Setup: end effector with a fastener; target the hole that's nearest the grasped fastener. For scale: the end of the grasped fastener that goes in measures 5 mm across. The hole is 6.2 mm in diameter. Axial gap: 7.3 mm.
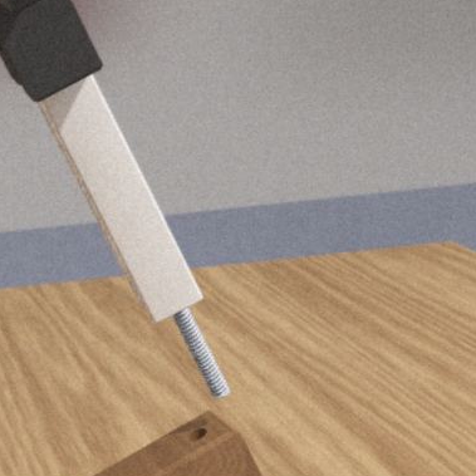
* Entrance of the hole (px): [196, 435]
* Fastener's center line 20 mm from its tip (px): [189, 330]
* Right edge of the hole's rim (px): [206, 430]
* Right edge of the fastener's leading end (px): [230, 390]
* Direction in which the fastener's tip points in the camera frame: [0.47, 0.86, 0.21]
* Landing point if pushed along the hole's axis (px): [233, 417]
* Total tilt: 0°
